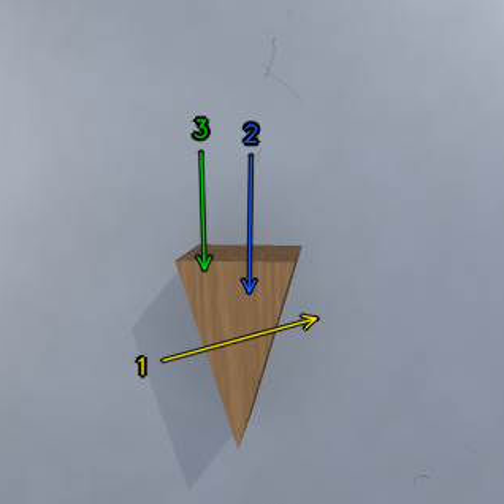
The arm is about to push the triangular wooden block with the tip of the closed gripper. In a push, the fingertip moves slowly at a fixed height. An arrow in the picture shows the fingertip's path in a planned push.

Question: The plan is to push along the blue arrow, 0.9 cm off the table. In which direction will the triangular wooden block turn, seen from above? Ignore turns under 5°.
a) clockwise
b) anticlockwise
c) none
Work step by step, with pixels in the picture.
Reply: The push goes from (251, 155) to (249, 292).
In the picture, it goes mostly down.
The center of mass is at (244, 313). Projected to the push's height, it's at (248, 306).
The push's line passes through the center of mass.
Pushing down, through the center of mass, slides it with almost no turn.
Answer: c
